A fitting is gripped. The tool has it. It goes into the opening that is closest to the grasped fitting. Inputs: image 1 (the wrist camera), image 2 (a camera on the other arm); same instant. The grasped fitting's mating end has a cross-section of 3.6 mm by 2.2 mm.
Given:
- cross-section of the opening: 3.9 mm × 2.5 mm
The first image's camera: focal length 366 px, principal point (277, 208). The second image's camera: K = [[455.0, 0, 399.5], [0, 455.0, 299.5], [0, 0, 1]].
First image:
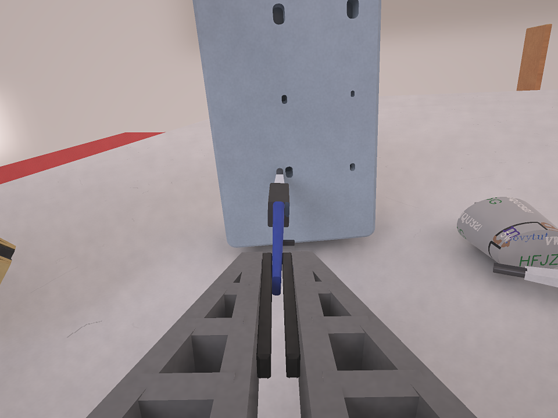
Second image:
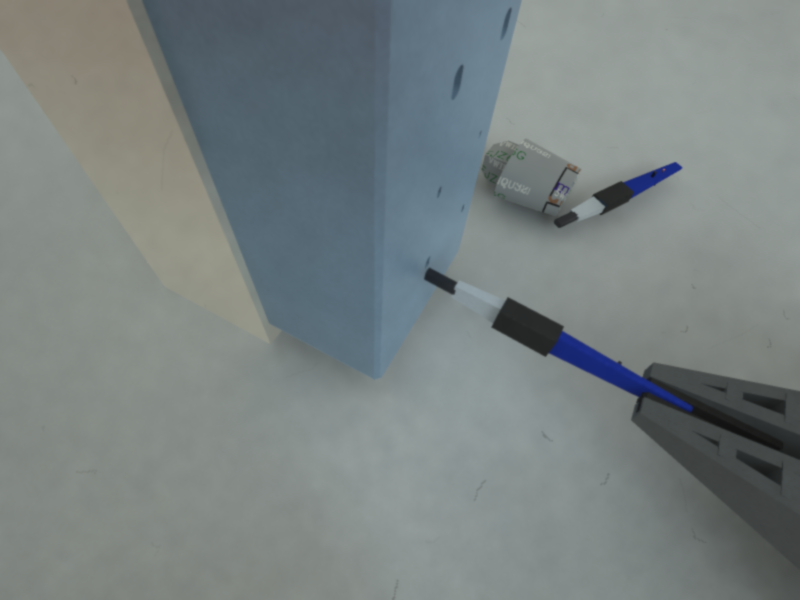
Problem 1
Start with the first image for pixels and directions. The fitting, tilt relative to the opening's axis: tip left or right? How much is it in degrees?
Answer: Right, 3.2 degrees
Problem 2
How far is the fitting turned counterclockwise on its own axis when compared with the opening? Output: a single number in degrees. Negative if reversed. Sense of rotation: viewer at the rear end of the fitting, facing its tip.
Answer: -5.3
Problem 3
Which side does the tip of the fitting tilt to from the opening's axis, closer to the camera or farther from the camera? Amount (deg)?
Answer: Closer, 1.0 degrees
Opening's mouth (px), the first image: (289, 172)
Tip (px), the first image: (279, 173)
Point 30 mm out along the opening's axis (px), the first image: (296, 204)
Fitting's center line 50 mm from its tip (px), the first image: (277, 247)
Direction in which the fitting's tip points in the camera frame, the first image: [0.01, -0.40, 0.92]
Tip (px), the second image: (426, 273)
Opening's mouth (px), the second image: (427, 263)
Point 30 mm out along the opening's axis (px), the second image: (542, 315)
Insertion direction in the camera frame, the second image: [-0.88, -0.42, 0.22]
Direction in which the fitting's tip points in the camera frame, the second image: [-0.85, -0.47, 0.22]
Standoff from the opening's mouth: 1.3 mm
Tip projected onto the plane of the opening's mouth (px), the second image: (421, 271)
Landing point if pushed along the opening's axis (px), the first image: (279, 172)
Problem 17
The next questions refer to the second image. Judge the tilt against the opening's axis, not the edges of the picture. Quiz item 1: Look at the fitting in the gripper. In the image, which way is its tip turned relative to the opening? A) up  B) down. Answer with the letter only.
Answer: A
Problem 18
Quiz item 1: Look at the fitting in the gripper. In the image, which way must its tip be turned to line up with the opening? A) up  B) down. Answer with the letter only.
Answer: B
